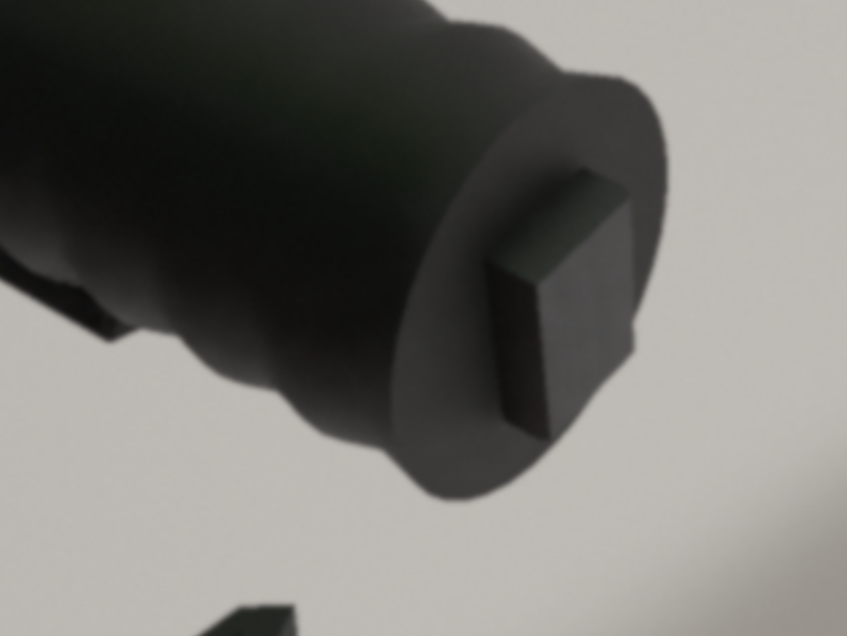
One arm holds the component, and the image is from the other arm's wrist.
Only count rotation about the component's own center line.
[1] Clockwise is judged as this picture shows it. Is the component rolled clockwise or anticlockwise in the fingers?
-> Anticlockwise
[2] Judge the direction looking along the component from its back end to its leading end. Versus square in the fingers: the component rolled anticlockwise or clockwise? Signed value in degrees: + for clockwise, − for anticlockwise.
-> 17
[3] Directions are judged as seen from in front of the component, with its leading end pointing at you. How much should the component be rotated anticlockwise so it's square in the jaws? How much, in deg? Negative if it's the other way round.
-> -17
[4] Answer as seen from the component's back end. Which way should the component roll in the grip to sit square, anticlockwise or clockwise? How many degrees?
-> 17° anticlockwise
